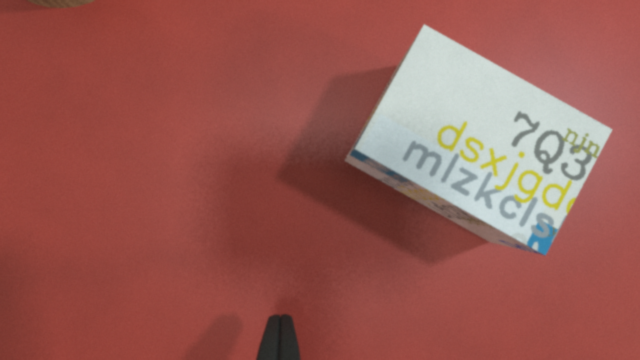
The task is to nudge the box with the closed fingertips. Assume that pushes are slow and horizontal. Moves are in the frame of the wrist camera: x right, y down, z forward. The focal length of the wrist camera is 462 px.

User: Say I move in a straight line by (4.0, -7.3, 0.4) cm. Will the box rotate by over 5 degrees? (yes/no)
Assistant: yes
